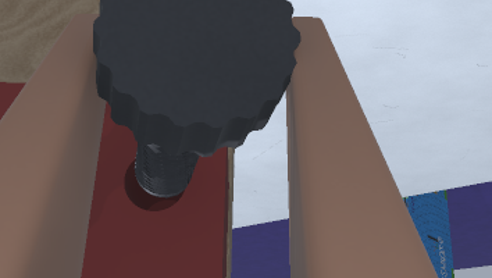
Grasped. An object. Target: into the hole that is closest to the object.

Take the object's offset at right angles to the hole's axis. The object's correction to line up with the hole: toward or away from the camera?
Toward
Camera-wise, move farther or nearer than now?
Nearer
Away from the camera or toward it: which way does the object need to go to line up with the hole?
toward
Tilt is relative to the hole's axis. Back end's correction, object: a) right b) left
b
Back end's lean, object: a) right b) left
a
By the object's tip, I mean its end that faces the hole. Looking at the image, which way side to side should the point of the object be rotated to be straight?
Right
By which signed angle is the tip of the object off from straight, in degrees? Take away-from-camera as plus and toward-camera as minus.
+3.0°
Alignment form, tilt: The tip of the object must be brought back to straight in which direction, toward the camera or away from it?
The tip must be brought back 3.0° toward the camera.
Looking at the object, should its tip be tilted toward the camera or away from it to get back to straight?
toward
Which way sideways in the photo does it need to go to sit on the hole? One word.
left
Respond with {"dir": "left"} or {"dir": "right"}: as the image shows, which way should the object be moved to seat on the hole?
{"dir": "left"}
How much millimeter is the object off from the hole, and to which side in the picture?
2.1 mm to the right
